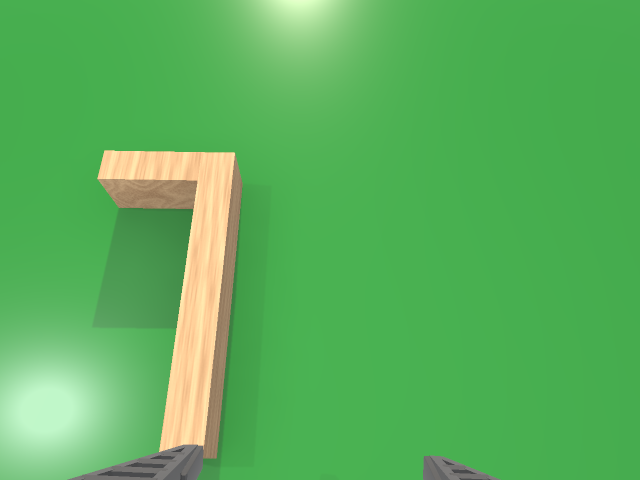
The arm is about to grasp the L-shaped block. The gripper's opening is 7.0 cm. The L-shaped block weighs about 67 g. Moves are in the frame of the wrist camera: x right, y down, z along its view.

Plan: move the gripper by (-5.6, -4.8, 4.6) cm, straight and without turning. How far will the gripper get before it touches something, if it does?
All the way
